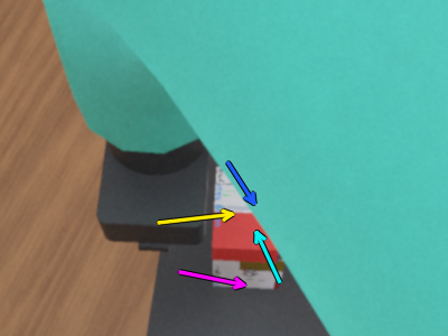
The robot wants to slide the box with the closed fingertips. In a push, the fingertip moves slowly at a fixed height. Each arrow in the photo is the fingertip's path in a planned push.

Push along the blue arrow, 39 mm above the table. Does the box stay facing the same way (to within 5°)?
No
